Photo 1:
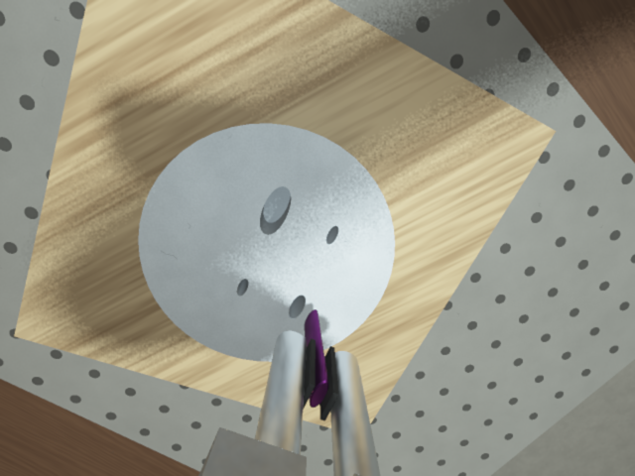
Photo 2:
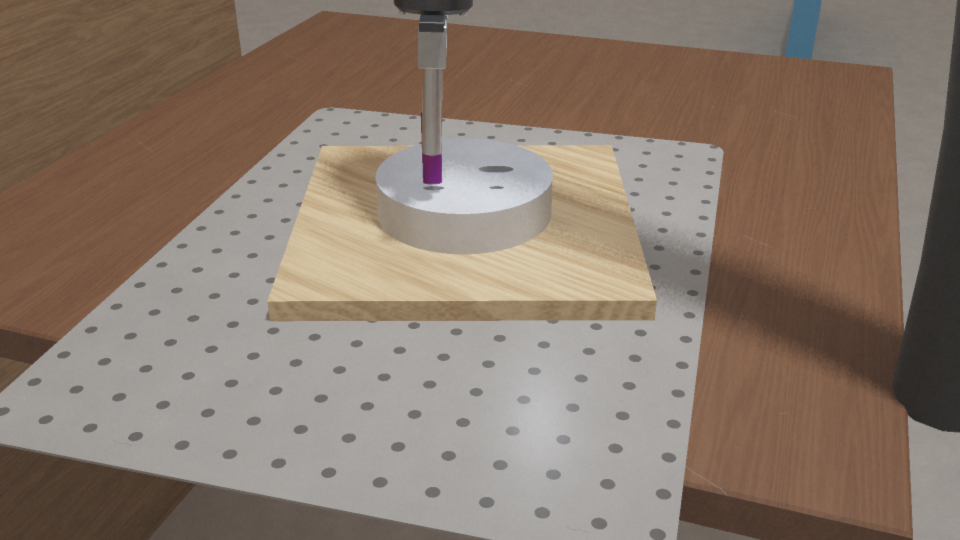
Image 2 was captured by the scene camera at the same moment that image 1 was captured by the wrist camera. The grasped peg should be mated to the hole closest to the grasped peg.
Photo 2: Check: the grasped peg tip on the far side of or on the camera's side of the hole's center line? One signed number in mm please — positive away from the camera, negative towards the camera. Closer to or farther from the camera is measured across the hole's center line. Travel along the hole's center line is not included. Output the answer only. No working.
-7.8

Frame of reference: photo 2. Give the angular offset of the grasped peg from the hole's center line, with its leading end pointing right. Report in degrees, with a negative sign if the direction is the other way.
0

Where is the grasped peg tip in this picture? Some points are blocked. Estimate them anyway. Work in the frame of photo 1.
(311, 319)

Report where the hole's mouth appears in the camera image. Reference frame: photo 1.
(297, 307)

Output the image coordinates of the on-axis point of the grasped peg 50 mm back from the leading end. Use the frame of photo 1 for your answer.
(318, 390)

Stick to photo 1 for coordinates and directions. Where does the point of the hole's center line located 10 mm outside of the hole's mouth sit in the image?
(297, 317)

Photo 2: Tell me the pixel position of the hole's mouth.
(433, 187)

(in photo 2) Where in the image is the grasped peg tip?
(432, 183)

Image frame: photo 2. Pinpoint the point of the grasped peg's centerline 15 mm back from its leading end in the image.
(432, 163)

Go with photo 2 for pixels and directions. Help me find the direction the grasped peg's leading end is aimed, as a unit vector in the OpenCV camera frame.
[0.00, 0.86, 0.51]

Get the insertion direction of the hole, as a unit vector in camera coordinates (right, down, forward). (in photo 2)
[0.00, 0.86, 0.51]

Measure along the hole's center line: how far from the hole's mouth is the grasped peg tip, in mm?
7.4 mm

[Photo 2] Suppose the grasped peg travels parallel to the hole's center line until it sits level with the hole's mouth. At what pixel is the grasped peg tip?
(432, 192)

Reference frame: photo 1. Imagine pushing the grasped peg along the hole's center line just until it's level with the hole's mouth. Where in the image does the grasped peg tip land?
(310, 312)
